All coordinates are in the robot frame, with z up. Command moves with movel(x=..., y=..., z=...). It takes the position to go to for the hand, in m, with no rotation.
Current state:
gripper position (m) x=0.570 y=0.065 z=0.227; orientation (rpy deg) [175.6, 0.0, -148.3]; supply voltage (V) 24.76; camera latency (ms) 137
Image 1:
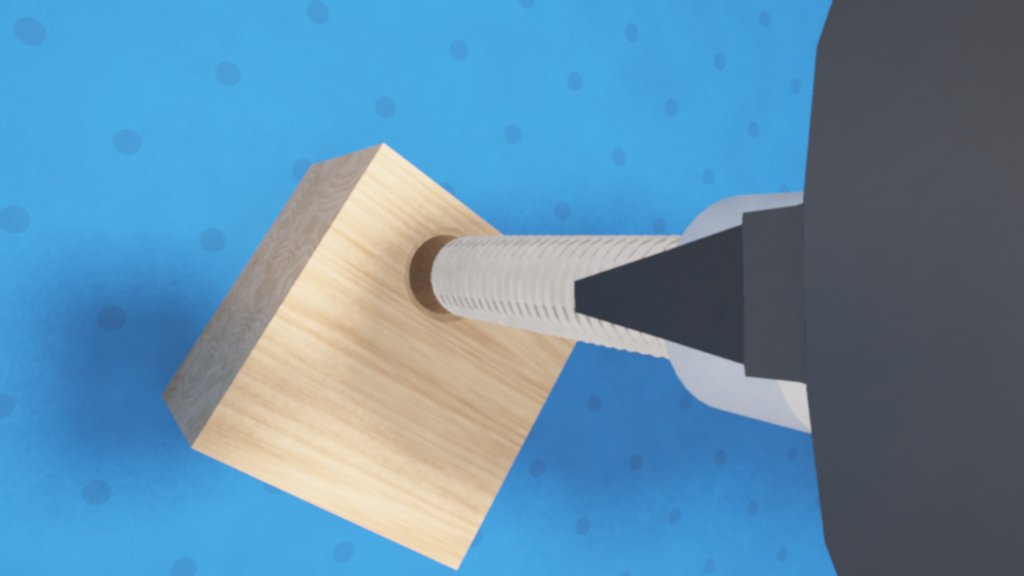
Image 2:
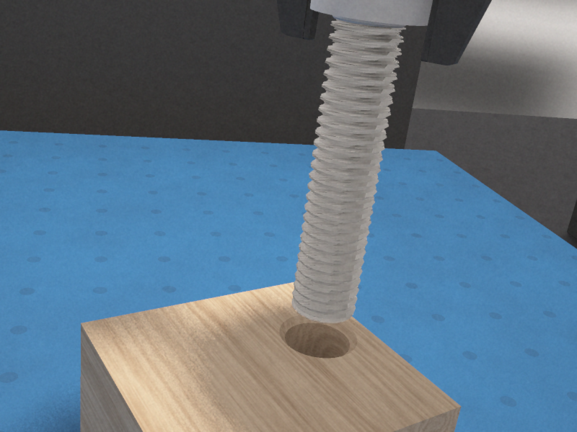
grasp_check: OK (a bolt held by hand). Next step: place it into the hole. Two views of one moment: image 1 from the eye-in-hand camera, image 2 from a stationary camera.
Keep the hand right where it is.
movel(x=0.570, y=0.065, z=0.227)
